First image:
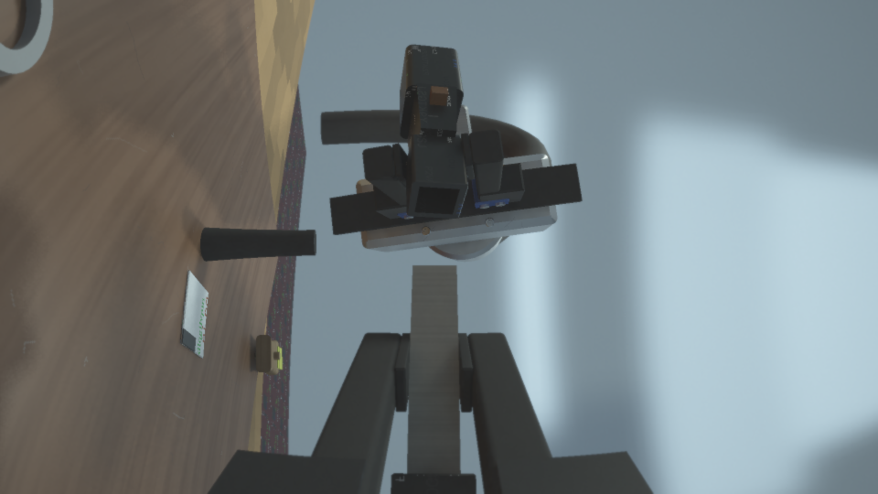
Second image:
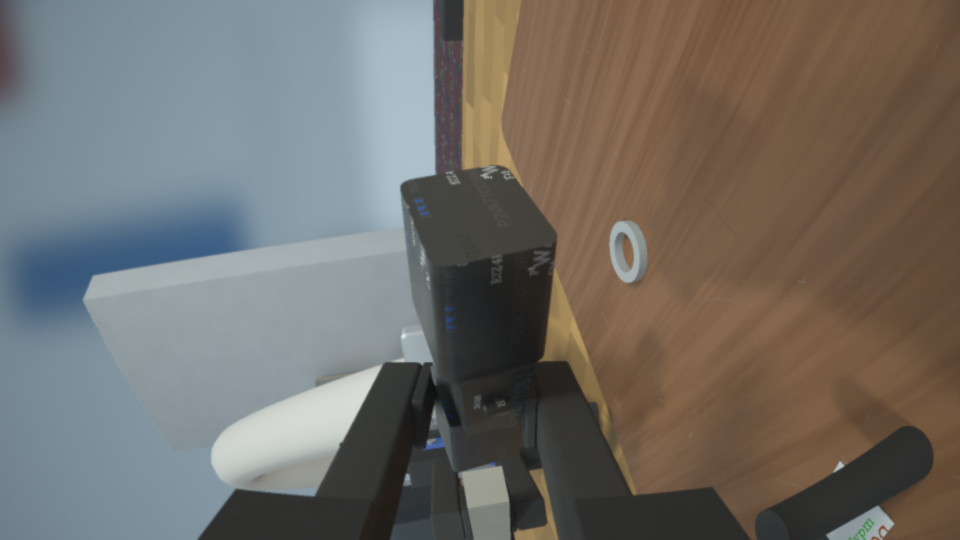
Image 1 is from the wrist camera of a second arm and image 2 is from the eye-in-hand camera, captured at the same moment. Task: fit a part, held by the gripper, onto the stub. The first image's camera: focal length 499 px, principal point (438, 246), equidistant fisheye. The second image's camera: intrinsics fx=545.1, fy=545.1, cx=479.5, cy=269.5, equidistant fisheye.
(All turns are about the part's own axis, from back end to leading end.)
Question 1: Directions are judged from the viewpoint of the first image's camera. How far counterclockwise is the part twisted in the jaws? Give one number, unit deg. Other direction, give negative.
-18
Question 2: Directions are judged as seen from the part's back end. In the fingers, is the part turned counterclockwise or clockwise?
Counterclockwise
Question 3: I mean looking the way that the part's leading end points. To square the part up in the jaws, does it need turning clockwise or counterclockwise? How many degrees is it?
Clockwise, 18 degrees
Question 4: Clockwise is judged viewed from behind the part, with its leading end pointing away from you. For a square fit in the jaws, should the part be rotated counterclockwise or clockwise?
Clockwise
